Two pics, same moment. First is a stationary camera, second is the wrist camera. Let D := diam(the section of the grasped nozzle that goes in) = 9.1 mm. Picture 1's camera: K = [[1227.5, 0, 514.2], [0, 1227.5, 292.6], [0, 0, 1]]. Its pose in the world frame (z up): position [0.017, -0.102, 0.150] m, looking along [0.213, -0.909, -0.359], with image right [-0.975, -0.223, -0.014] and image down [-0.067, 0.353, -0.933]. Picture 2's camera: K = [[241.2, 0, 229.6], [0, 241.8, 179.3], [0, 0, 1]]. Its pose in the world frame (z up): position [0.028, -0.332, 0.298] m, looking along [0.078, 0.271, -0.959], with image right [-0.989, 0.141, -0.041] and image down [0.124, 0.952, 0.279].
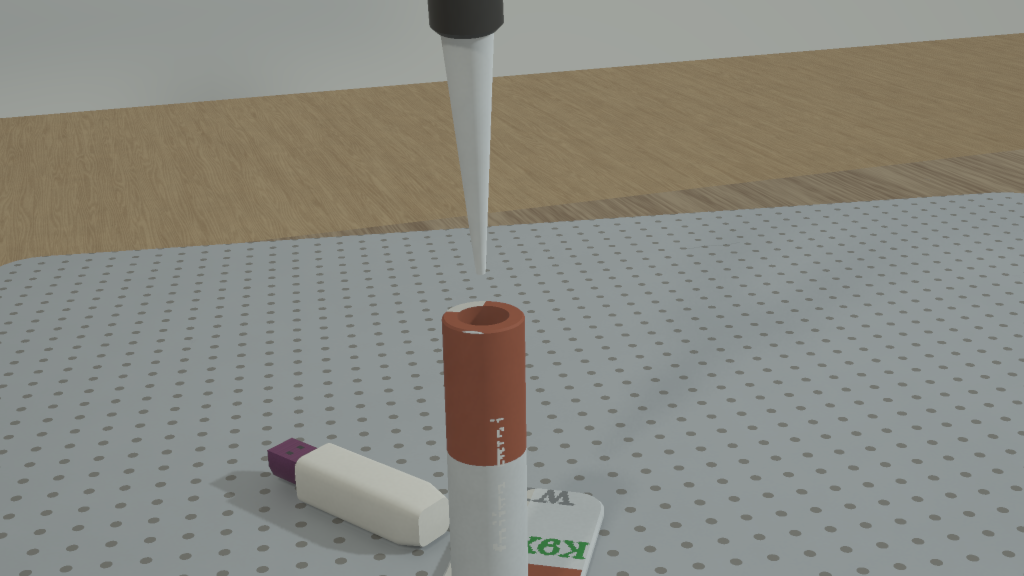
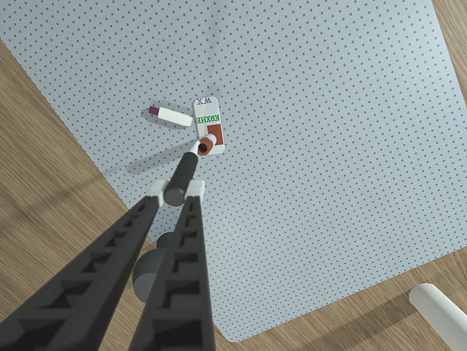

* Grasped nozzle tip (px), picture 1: [480, 272]
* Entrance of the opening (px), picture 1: [483, 315]
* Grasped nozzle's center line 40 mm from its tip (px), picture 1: [469, 67]
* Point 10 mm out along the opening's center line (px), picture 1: [481, 263]
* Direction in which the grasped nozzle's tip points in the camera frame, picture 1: [0.03, 0.86, 0.51]
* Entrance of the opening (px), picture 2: [202, 148]
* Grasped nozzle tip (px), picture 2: [197, 141]
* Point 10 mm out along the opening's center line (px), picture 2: [200, 149]
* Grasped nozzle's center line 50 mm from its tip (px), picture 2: [189, 160]
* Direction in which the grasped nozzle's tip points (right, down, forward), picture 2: [0.00, -0.43, 0.90]
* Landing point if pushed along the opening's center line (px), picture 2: [198, 140]
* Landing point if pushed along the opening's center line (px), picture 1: [481, 299]

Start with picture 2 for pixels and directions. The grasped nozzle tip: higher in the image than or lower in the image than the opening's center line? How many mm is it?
Higher, 7.4 mm

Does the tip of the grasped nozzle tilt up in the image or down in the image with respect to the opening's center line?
Up

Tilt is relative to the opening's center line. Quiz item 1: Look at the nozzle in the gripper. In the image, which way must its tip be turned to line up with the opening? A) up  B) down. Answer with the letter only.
B

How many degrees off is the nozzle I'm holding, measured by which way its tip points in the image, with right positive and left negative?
-2°
